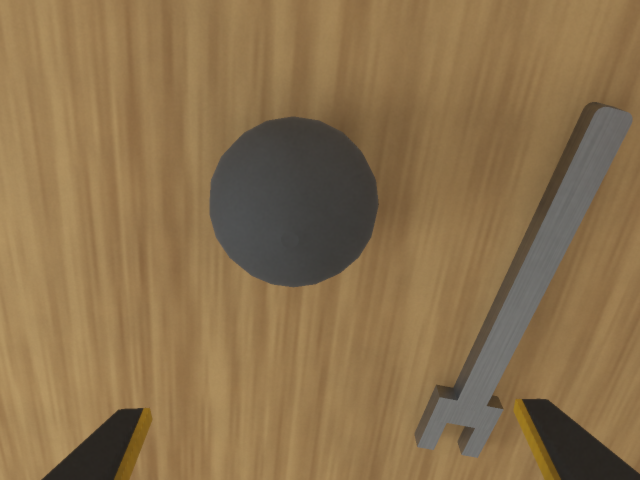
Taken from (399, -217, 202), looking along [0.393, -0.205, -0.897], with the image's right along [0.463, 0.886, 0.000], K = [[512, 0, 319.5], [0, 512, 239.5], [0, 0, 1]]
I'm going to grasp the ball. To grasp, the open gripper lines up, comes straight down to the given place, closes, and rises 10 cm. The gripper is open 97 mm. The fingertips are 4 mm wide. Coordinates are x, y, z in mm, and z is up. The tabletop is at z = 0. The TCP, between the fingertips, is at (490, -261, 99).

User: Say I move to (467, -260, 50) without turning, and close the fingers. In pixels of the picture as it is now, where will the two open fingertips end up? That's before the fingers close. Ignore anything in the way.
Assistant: (156, 258) and (444, 250)

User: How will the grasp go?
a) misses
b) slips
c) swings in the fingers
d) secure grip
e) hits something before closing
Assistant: b

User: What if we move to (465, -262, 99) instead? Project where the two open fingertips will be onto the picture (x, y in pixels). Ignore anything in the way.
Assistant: (89, 348) and (478, 338)

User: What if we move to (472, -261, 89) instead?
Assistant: (123, 342) and (480, 333)

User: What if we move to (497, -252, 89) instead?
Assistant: (199, 389) and (536, 381)

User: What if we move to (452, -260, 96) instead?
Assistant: (65, 301) and (463, 291)
